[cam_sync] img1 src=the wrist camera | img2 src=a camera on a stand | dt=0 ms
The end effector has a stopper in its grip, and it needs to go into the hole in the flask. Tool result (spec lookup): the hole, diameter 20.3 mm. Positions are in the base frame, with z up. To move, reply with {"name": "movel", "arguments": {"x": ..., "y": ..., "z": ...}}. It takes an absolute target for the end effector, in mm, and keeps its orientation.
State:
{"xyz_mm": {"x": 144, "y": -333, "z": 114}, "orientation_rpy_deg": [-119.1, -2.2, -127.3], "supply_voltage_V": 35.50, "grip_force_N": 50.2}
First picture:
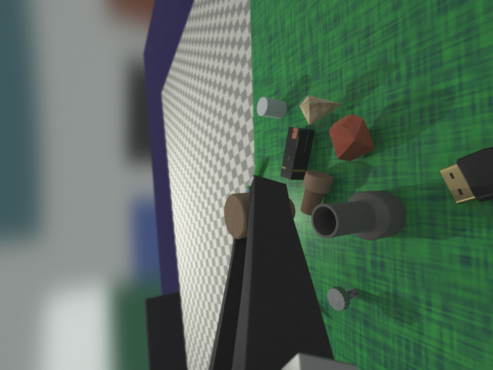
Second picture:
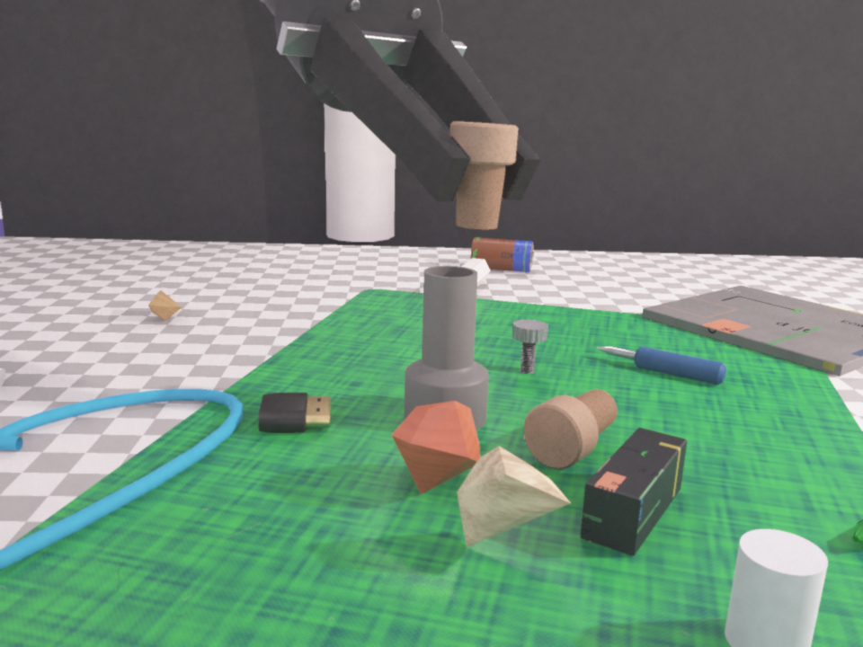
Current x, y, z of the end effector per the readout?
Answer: {"x": 144, "y": -333, "z": 114}
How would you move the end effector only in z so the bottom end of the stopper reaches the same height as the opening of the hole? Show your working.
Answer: Now at {"x": 144, "y": -333, "z": 114}
Move by {"x": 0, "y": 0, "z": -23}
x: 144 + 0 = 144
y: -333 + 0 = -333
z: 114 - 23 = 91
Final answer: {"name": "movel", "arguments": {"x": 144, "y": -333, "z": 91}}
